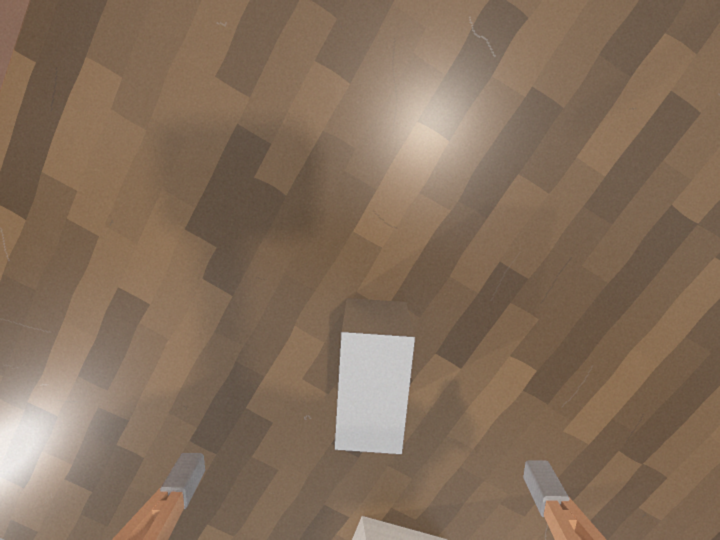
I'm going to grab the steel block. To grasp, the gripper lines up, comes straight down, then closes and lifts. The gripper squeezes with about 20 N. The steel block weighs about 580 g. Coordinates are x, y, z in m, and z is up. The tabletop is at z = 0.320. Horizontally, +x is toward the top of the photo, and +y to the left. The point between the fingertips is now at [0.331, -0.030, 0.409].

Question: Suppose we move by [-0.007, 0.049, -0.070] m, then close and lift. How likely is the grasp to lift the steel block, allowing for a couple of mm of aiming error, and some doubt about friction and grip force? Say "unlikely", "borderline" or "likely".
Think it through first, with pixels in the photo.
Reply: Open fingertips: [161, 371] and [371, 375]
Their height above the table: 0.019 m
Way in: a finger hits the steel block at [388, 396].
Answer: unlikely
